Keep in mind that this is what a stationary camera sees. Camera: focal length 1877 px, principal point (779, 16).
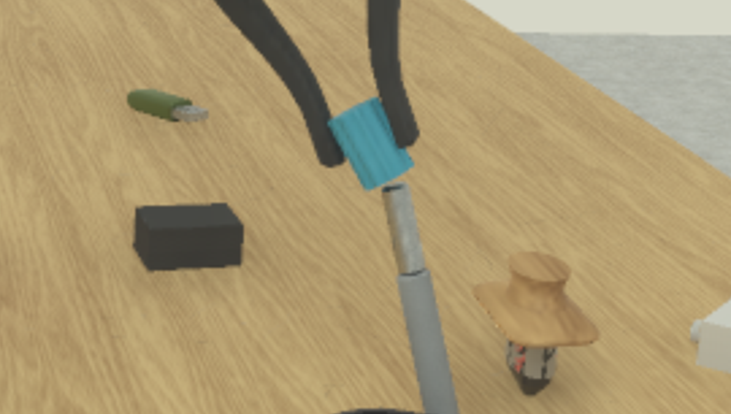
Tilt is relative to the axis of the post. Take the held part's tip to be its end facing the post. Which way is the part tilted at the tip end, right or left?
Right
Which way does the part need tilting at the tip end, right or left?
Left
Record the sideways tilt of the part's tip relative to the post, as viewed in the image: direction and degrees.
Right, 16°
